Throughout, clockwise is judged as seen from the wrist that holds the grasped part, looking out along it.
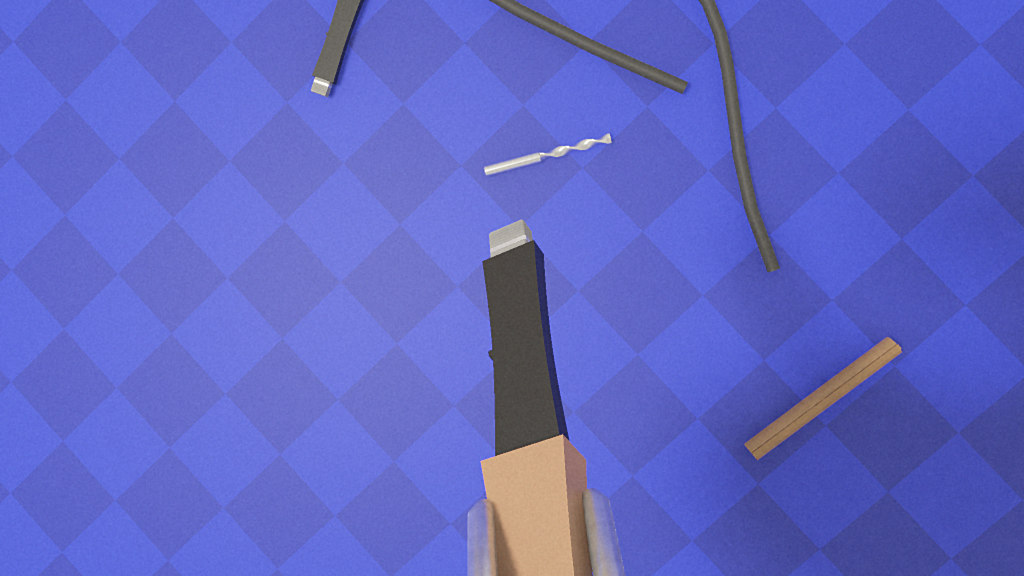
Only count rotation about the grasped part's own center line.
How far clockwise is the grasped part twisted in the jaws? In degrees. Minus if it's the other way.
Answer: -22.8
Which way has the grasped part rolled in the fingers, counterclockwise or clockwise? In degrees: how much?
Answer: Counterclockwise, 22.8 degrees
